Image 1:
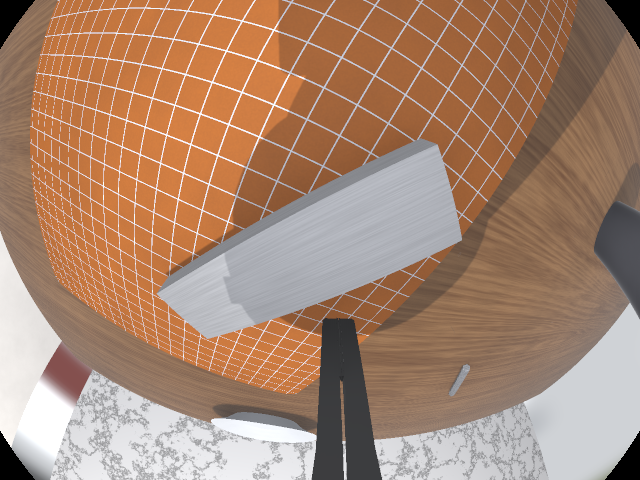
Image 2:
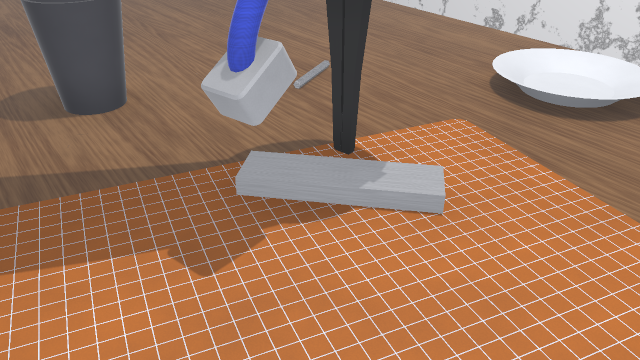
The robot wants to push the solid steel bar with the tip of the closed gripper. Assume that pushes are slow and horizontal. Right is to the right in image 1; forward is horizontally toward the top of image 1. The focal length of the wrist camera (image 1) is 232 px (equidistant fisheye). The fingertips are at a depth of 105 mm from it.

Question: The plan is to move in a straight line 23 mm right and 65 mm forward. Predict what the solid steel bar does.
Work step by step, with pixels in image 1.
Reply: The push goes from (337, 321) to (416, 189).
In image 1, it goes mostly up.
The center of mass is at (284, 265).
The push's line passes right of the center of mass.
Pushing up, right of the center of mass, turns it counterclockwise.
Answer: It slides, and turns counterclockwise by about 20° (seen from above).

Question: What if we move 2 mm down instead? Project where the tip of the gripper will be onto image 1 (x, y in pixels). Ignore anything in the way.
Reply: (337, 318)
